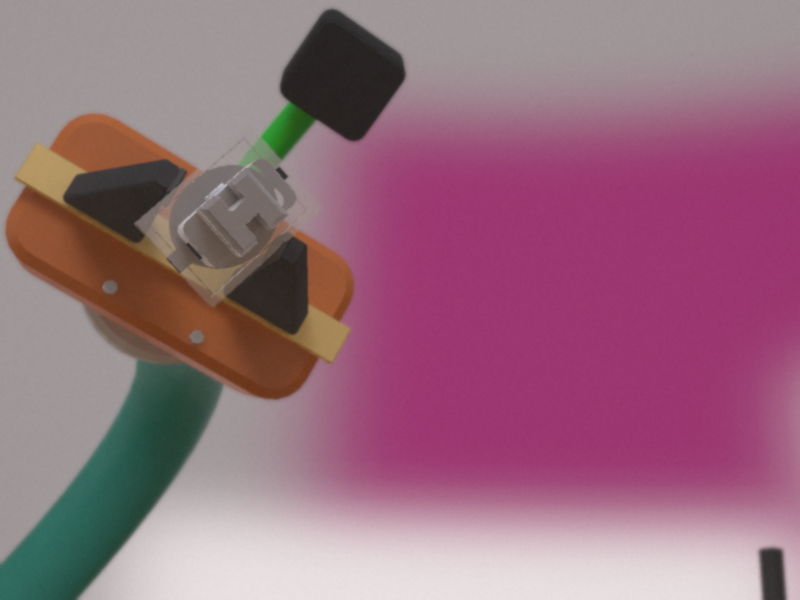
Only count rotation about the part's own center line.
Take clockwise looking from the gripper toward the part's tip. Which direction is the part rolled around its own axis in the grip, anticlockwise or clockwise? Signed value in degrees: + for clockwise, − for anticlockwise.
-17
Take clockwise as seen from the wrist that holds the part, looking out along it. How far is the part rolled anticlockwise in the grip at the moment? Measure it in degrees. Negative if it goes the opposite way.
17
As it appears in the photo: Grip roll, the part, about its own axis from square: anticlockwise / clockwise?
Clockwise
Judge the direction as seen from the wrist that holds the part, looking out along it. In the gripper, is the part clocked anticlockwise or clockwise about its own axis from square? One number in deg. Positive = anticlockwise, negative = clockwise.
17
